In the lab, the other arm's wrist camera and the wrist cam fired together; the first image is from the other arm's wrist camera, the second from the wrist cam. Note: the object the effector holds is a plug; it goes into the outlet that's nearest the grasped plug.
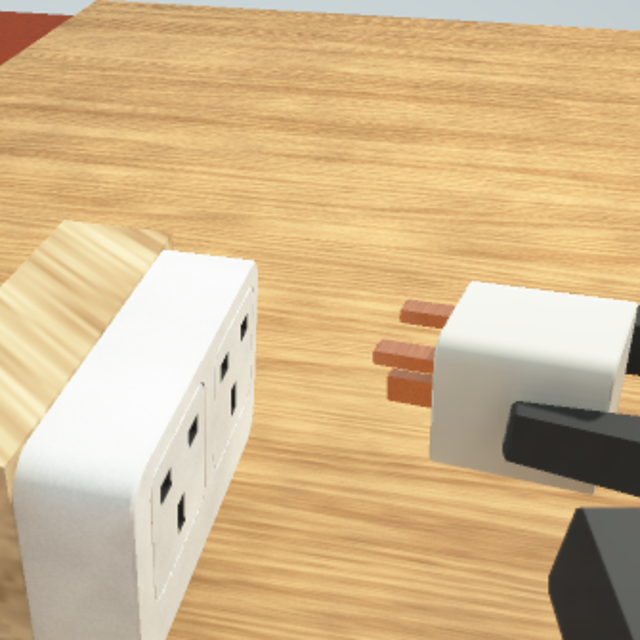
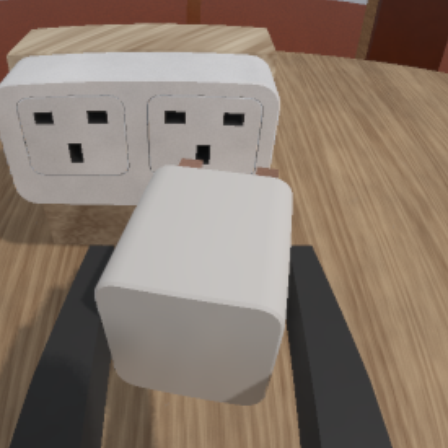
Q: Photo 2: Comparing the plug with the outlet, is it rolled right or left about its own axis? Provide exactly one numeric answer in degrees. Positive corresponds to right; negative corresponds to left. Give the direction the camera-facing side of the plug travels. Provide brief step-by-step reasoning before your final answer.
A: Across its leading end, its midline runs from (182, 189) to (274, 200)
Matched to the outlet, that would run from (182, 187) to (274, 202)
So it's rolled about 2° left
Answer: -2
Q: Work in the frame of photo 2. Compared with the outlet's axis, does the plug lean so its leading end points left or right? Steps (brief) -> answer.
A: Leading end at (228, 194)
50 mm back along its center line: (194, 327)
If it were straight, that would be at (237, 341)
The difference has a component of 42.8 px left
At about 4.5 px/mm, that's 42.8 / 4.5 = 9.5 mm
Its rear end leans asin(9.5 / 50) = 11° that way, so its leading end points right
Answer: right
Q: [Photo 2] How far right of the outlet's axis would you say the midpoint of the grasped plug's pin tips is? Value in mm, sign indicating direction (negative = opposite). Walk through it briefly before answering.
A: Leading end at (228, 194), outlet at (203, 139)
Gap along the axis ≈ 41.4 mm
Pushed straight in, it lands at (222, 123)
Its miss has a component of 19.8 px right
Scale that way ≈ 2.6 px/mm
Offset = 19.8 / 2.6 = 7.6 mm
Answer: +7.6
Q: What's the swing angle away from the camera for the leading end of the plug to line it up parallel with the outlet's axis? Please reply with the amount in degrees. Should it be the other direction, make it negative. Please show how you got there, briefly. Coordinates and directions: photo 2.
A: If it were straight, the plug would be seen about 41° from end-on
It's seen about 36° from end-on
Its rear end leans 41 - 36 = 5° towards the camera, so its leading end points away from the camera
Answer: -5
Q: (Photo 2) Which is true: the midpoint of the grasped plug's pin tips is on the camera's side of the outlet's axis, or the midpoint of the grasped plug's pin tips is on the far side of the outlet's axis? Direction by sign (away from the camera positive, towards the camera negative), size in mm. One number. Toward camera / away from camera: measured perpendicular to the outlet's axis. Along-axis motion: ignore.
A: -6.9
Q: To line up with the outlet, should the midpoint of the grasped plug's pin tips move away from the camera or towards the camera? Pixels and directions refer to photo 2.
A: away
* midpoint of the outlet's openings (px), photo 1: (234, 376)
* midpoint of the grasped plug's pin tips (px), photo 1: (389, 360)
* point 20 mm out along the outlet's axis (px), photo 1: (304, 386)
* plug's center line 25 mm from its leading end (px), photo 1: (482, 376)
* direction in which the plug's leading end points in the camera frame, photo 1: [-0.89, -0.21, 0.41]
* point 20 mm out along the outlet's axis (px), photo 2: (203, 170)
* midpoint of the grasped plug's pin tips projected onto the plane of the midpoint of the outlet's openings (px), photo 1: (240, 340)
